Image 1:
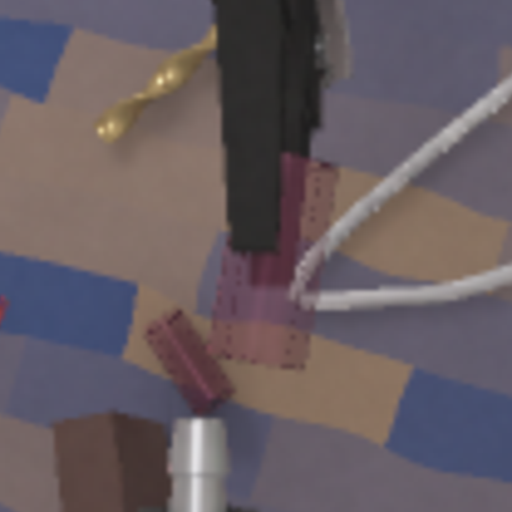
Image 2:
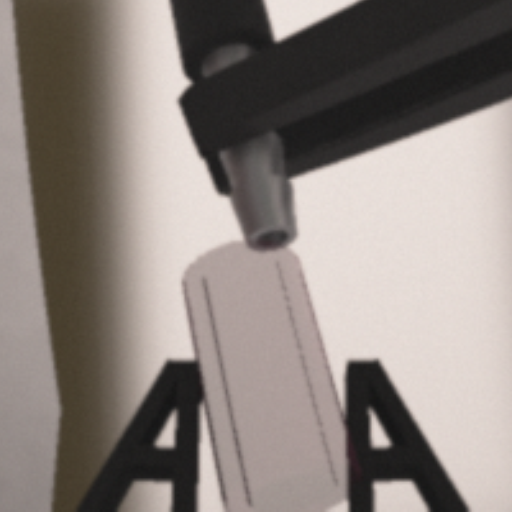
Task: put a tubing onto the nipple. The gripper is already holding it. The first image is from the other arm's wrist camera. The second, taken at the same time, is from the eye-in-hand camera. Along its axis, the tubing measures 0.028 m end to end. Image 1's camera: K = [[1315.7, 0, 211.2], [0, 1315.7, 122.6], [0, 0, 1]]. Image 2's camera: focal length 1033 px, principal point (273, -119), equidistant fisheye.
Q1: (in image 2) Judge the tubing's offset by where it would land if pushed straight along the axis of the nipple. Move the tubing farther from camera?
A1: Yes

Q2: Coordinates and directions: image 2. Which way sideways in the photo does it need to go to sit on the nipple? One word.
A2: right

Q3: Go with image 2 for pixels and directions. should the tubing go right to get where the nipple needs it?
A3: yes

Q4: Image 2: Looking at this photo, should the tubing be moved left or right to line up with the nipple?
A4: It should be moved right.

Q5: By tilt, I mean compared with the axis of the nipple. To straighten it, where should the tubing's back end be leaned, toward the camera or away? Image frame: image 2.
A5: It should be leaned away from the camera.

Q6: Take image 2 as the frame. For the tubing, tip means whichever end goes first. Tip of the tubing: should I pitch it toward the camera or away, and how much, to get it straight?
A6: Toward, 10°

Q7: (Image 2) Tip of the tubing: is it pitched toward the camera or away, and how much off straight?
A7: Away, 10°
